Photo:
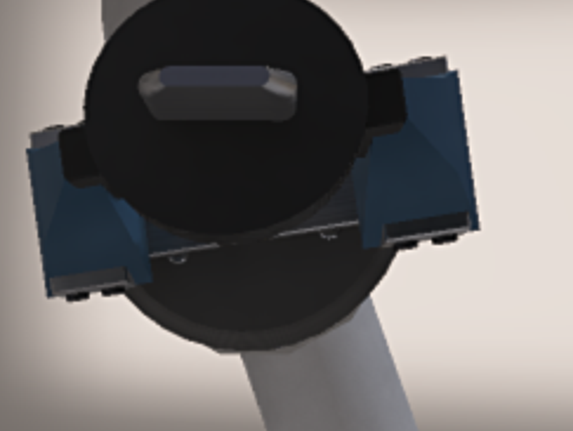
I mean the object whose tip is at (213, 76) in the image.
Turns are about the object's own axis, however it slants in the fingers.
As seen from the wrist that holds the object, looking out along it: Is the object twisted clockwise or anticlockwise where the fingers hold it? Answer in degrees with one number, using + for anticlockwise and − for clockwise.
11
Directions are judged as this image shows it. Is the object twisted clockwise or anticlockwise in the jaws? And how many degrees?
clockwise, 11°
